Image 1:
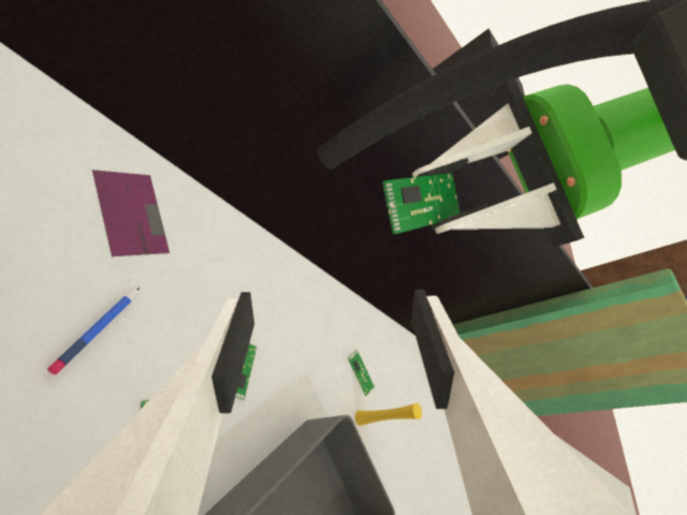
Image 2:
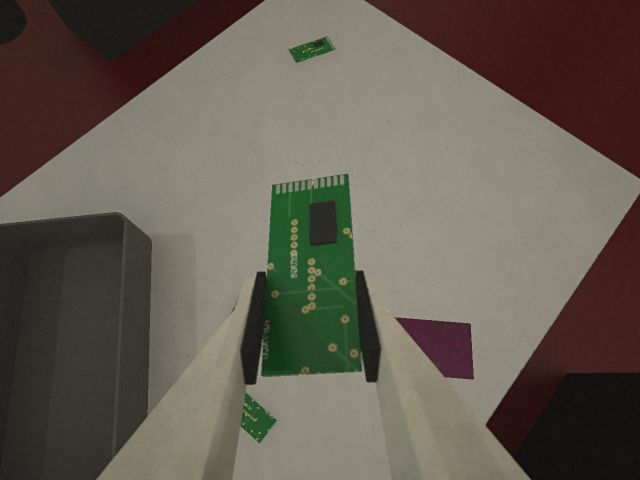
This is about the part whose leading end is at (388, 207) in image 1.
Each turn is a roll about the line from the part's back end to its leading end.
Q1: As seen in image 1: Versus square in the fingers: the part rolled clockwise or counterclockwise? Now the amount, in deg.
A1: clockwise, 13.0 deg
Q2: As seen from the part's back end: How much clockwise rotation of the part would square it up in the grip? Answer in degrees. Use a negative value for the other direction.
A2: 13.0
